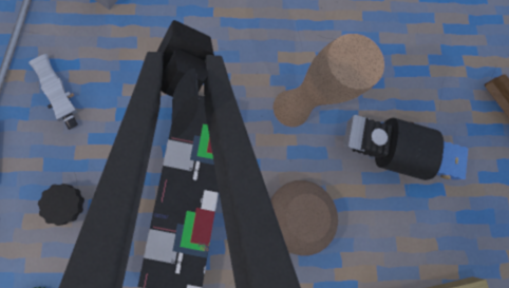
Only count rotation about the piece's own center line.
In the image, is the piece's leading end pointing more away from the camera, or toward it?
away

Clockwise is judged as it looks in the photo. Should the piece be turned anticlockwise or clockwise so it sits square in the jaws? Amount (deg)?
anticlockwise, 22.2°

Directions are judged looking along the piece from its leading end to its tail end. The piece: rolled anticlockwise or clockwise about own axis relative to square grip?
anticlockwise
